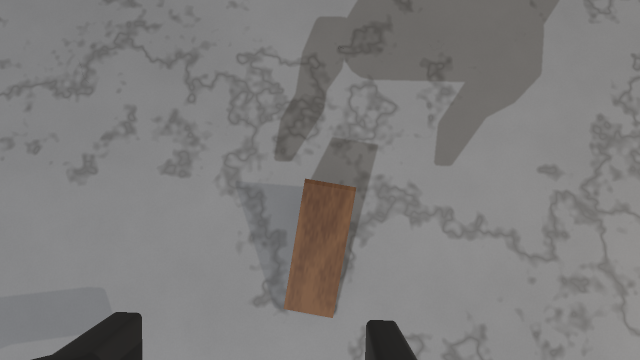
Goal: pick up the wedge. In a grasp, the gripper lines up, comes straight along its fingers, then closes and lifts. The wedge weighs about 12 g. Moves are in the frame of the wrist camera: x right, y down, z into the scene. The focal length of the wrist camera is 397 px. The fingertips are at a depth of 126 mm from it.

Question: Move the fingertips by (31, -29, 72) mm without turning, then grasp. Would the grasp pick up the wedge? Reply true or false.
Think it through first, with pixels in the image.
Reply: Open fingertips: (268, 224) and (411, 229)
Their height above the table: 8 mm
Way in: clear.
The fingers overlap it by 9 mm from their tips.
Width at the pads: 25 mm
Once gripped, the pads press on it head-on.
Weight: about 12 g
Center of mass: (322, 233)
The pads can hold that.
Answer: true

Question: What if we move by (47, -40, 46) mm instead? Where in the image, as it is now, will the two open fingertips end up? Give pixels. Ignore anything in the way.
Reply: (297, 206) and (461, 211)

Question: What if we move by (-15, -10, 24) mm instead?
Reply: (130, 289) and (317, 294)
